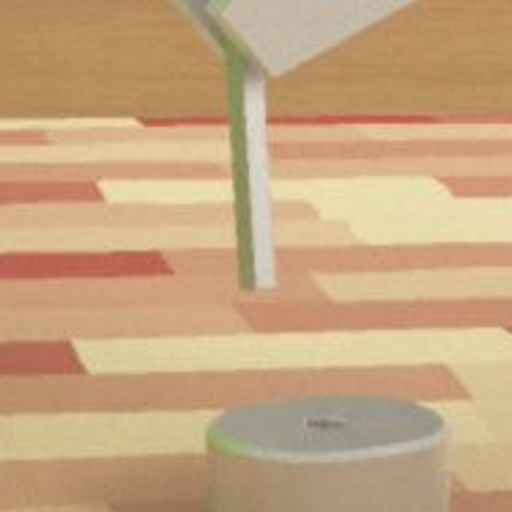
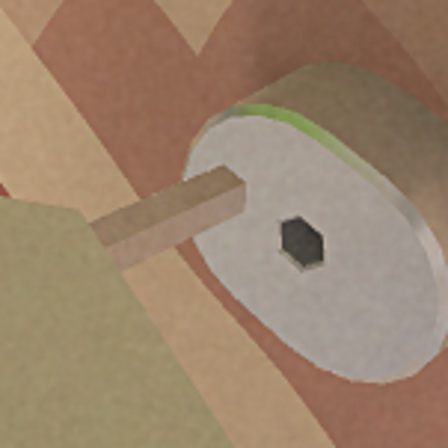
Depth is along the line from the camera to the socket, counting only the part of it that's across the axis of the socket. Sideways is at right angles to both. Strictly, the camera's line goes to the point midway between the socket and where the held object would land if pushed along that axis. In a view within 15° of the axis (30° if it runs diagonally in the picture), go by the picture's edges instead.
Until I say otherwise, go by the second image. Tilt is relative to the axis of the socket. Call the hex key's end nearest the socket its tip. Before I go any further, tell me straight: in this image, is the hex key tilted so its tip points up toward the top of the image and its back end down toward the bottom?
No

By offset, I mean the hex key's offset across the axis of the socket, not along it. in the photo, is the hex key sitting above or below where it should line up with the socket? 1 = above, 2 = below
1

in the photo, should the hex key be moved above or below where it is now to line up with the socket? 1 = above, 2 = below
2

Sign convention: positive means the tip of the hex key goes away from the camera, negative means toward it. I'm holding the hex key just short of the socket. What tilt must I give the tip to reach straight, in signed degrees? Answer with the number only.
-10

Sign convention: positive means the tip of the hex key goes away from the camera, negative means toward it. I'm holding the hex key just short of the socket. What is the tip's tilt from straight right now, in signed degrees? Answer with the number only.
10

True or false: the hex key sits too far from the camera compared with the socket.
False

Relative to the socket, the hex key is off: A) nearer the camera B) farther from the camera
A

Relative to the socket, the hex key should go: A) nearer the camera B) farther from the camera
B
